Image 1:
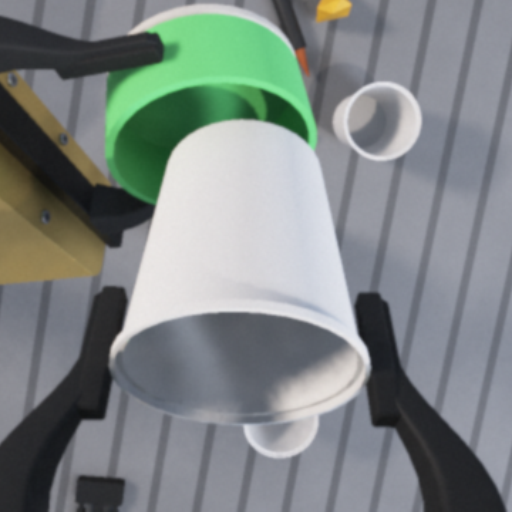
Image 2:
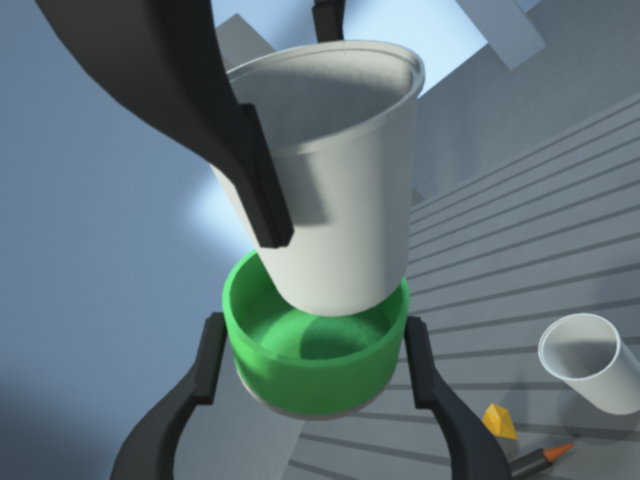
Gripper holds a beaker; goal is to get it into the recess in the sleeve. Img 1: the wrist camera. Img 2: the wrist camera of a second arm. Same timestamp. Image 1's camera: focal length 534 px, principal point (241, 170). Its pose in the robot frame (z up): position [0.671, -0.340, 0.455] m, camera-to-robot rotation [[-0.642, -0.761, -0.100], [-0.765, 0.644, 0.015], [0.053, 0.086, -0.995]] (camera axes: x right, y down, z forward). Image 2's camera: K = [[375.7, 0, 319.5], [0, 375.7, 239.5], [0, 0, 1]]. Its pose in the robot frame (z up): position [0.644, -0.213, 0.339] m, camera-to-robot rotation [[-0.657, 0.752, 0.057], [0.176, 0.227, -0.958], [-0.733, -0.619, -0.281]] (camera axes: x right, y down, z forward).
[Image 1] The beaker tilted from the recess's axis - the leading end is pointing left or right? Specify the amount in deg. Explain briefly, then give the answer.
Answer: Leading end at (243, 179)
50 mm back along its center line: (240, 328)
If it were straight, that would be at (270, 339)
The difference has a component of 28.5 px left
At about 4.07 px/mm, that's 28.5 / 4.07 = 7.0 mm
Its back end leans asin(7.0 / 50) = 8° that way, so its leading end points right
=> 8 degrees right
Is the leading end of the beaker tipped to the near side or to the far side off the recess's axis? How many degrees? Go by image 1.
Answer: 10 degrees to the far side
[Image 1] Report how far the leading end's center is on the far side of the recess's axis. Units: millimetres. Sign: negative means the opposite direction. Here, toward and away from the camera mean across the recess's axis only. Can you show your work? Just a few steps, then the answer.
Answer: Image 1: leading end at (243, 179), recess at (213, 154)
Image 2: leading end at (338, 259), recess at (316, 286)
Let g be the gap along the axis, d the offset away from image 1's camera, and s the offset to the right in image 1
s ≈ 8.0 mm
In image 1 it looks 8.9 mm out along the axis: 0.79 g + 0.62 d - 0.02 s = 8.9
In image 2 it looks 8.0 mm across the axis (right is positive): 0.98 d + 0.19 s = 8.0
Solving: g = 6.3 mm, d = 6.6 mm
=> +6.6
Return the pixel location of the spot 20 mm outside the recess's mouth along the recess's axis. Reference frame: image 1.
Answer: (220, 209)
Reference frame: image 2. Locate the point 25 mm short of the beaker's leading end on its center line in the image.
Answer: (326, 204)
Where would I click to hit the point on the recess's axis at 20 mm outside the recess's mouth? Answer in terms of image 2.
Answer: (315, 240)
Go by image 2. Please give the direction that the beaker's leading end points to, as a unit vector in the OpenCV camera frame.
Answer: [0.19, 0.71, 0.68]
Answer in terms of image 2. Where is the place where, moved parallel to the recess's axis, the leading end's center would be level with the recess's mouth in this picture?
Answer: (338, 273)
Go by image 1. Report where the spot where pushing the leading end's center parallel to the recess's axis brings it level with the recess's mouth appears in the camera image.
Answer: (240, 162)
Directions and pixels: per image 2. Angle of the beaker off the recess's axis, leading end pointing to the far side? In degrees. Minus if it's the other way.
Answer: +7
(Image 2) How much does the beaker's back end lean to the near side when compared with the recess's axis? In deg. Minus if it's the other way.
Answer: +7
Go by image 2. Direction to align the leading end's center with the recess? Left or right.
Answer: left
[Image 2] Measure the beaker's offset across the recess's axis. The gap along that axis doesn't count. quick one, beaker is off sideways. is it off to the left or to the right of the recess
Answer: to the right
